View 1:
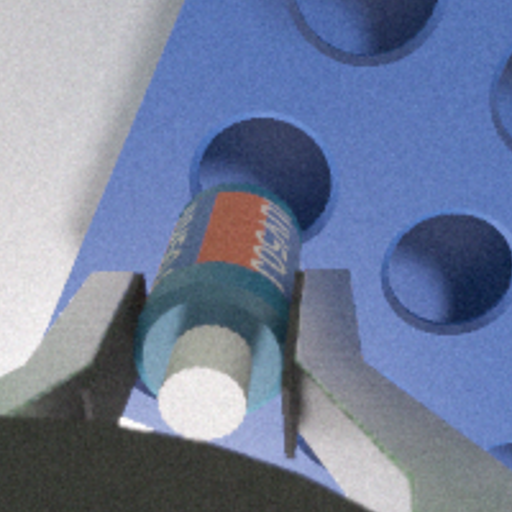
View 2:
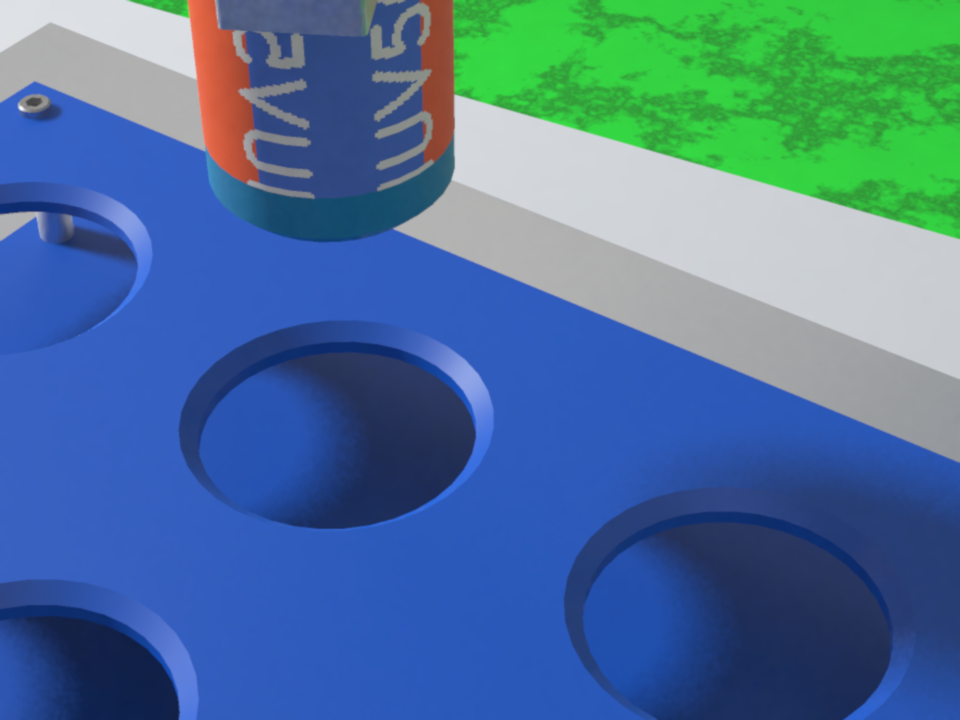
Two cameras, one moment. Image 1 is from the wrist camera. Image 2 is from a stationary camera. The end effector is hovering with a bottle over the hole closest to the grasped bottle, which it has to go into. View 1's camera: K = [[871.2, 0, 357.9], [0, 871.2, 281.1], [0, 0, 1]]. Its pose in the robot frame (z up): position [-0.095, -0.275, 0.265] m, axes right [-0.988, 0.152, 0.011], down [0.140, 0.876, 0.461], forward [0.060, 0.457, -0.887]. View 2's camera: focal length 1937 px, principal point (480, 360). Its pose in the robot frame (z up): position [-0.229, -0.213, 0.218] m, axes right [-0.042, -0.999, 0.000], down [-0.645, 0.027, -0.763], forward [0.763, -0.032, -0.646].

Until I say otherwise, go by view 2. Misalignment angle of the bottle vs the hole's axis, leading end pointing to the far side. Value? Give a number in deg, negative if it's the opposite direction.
+1
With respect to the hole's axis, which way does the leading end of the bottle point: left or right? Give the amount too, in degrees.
0 degrees
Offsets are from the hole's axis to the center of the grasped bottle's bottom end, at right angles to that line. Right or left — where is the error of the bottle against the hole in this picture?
Right
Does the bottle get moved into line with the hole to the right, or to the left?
left
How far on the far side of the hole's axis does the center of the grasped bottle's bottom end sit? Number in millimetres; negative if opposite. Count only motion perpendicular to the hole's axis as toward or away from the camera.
+2.2
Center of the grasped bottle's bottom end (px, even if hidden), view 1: (239, 237)
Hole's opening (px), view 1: (264, 184)
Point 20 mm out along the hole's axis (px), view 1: (256, 217)
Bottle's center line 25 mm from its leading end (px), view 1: (226, 295)
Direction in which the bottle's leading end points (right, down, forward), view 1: [-0.03, -0.46, 0.89]
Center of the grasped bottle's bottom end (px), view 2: (332, 179)
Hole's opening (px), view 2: (336, 419)
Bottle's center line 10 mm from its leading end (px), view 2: (327, 98)
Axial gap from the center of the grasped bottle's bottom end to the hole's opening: 31.7 mm
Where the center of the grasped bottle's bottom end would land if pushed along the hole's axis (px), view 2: (346, 405)
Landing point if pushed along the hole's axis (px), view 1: (254, 181)
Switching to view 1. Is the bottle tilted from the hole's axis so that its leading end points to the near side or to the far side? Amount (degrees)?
0 degrees
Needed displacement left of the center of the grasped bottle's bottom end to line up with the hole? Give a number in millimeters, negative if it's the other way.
-2.5
